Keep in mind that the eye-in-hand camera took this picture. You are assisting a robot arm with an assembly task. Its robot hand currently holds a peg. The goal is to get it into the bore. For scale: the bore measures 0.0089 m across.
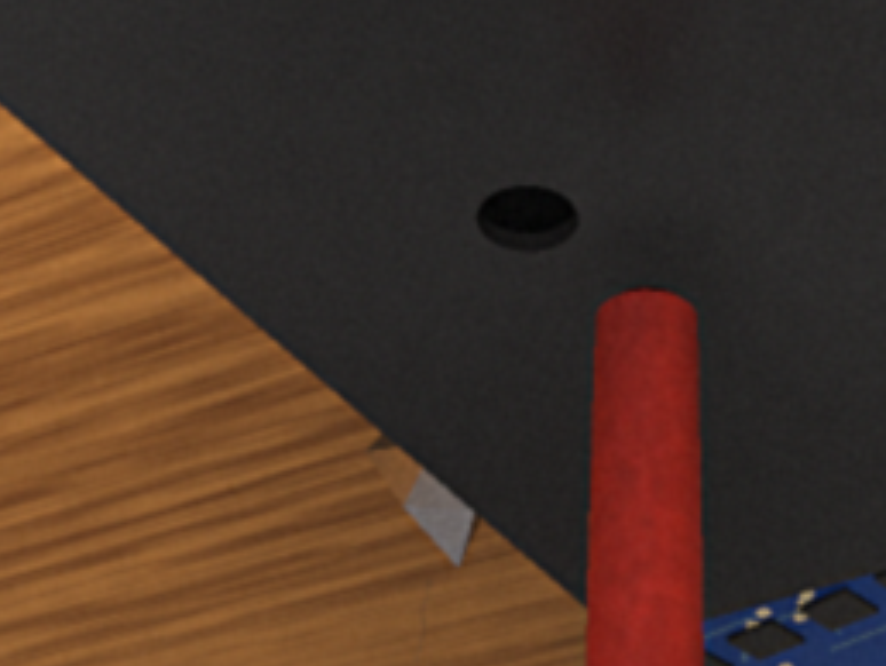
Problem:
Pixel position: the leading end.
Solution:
(646, 305)

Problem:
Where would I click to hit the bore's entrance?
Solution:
(527, 219)

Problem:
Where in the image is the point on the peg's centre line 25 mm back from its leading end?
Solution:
(644, 601)

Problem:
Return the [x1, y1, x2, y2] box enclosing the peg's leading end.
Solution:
[613, 286, 680, 324]

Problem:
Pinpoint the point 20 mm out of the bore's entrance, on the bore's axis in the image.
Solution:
(521, 413)

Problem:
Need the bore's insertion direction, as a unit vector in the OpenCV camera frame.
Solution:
[-0.01, -0.70, 0.72]

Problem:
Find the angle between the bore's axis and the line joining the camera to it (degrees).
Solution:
49°

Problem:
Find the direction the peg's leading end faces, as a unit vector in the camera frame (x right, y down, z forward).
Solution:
[0.02, -0.74, 0.67]

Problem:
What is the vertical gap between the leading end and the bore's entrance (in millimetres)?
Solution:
12 mm

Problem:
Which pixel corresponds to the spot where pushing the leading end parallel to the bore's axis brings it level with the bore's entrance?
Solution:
(642, 197)

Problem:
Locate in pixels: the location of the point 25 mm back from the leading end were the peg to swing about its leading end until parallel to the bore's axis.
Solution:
(657, 590)

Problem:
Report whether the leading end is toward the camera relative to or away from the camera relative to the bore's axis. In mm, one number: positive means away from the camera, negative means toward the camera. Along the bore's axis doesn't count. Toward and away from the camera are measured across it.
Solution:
-3

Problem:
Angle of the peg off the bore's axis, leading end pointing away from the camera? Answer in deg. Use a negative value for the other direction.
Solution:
-4

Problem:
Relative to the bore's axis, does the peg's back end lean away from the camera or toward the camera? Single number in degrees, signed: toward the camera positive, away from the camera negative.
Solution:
-4

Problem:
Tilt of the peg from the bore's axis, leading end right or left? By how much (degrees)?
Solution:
Right, 2°

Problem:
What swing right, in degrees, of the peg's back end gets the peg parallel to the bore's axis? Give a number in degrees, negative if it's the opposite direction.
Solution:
+2

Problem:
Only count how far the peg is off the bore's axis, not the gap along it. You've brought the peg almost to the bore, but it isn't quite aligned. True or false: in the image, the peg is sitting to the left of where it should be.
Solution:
False

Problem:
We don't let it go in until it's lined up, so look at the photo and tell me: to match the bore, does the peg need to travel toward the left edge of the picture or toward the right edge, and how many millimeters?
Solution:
Toward the left edge, 10 mm

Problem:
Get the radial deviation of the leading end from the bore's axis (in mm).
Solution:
10 mm
